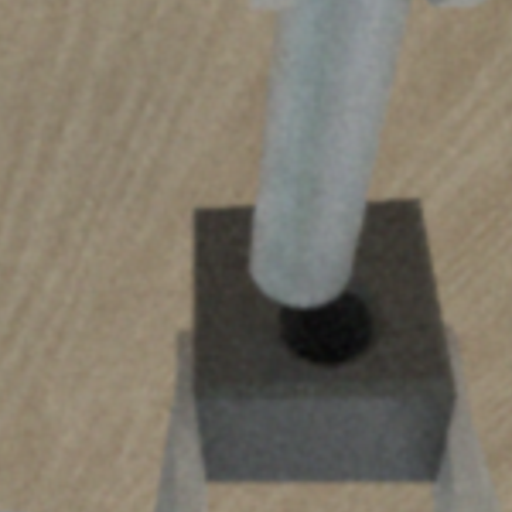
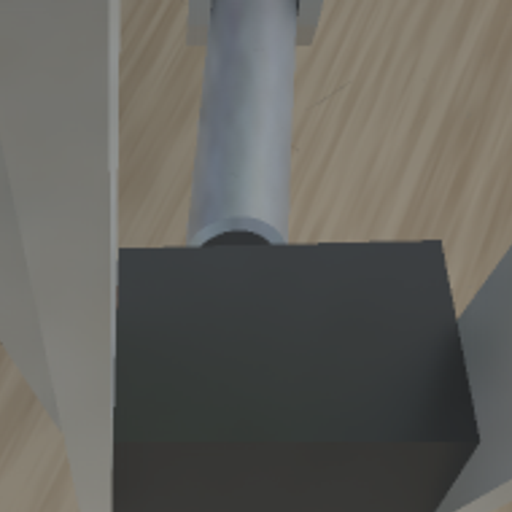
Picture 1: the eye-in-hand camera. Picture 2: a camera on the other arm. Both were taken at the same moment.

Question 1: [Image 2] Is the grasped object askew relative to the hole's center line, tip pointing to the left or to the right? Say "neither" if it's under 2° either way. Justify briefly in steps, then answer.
Tip at (234, 266)
50 mm back along its center line: (251, 36)
If it were straight, that would be at (222, 37)
The difference has a component of 29.0 px to the right
At about 6.73 px/mm, that's 29.0 / 6.73 = 4.3 mm
Its tail end leans asin(4.3 / 50) = 5° that way, so its tip points to the left
So: Left
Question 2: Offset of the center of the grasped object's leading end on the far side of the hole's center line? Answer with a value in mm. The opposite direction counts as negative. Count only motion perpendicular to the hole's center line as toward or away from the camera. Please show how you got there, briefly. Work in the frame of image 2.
Image 2: tip at (234, 266), hole at (268, 315)
Image 1: tip at (298, 269), hole at (325, 317)
Let g be the gap along the axis, d the offset away from image 2's camera, and s the offset to the right in image 2
s ≈ -3.9 mm
In image 2 it looks 6.9 mm out along the axis: 0.71 g - 0.71 d - 0.02 s = 6.9
In image 1 it looks 6.3 mm out along the axis: 0.54 g + 0.84 d - 0.07 s = 6.3
Solving: g = 10.2 mm, d = 0.6 mm
So: 0.6
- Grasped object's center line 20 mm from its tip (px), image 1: (313, 177)
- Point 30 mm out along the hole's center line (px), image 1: (331, 185)
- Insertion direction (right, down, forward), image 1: [0.16, 0.65, 0.74]
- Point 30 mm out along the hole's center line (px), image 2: (257, 157)
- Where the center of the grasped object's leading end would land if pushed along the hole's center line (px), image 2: (237, 324)
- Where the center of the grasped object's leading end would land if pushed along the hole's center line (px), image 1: (298, 310)
